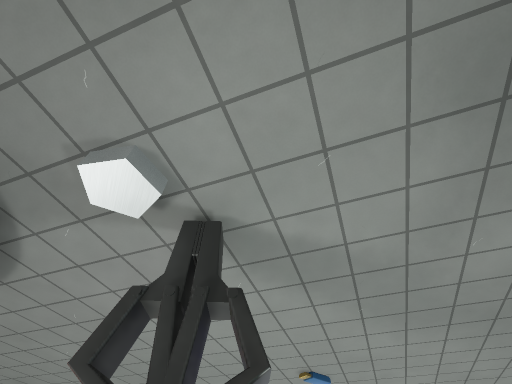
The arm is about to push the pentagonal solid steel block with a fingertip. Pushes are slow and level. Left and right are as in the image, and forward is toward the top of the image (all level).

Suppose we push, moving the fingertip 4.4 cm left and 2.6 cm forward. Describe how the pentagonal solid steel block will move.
It slides, and turns clockwise by about 45° (seen from above).
